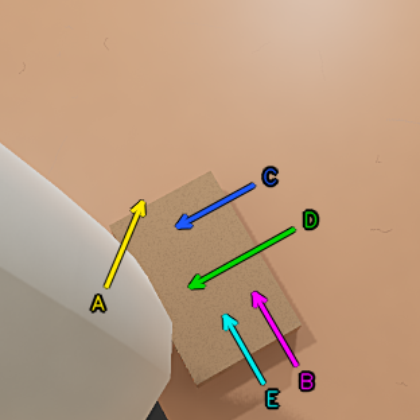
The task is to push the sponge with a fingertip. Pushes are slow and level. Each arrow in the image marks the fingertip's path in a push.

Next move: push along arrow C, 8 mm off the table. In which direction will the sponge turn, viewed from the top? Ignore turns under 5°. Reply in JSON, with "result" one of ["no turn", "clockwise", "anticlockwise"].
{"result": "anticlockwise"}
